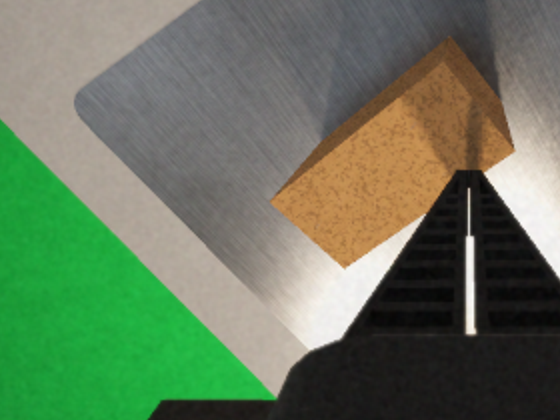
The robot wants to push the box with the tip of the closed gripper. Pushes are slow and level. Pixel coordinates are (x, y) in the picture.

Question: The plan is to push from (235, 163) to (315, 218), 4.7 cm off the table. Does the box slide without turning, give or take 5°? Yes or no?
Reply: No

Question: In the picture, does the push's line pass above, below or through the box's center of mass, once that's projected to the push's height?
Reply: Below it

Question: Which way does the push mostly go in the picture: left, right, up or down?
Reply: right
